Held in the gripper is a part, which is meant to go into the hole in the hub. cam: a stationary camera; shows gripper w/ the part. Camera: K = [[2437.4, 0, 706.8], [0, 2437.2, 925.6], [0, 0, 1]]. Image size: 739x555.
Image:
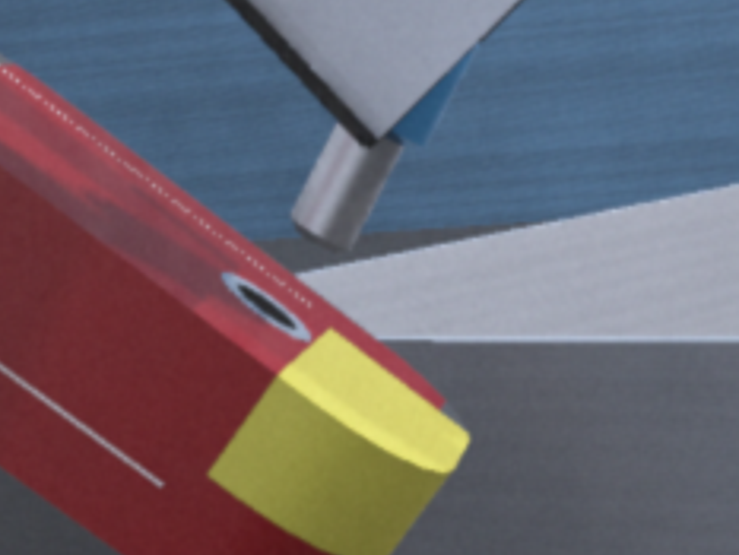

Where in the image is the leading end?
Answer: [316, 241]

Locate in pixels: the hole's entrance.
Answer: [266, 307]

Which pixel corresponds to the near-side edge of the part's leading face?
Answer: [314, 243]

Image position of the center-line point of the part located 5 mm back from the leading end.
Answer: [344, 186]

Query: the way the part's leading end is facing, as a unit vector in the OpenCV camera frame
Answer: [-0.50, 0.82, 0.28]

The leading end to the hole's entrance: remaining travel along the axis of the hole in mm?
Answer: 8 mm

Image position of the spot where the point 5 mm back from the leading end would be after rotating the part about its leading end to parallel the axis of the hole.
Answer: [351, 191]

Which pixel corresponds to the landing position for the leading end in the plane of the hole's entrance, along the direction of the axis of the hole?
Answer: [261, 319]

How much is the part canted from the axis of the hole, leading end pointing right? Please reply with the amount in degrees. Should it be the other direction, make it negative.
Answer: 8

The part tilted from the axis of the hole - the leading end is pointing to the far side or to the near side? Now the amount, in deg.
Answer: Near side, 2°

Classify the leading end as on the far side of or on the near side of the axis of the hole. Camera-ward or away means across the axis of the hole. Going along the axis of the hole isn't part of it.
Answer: Near side
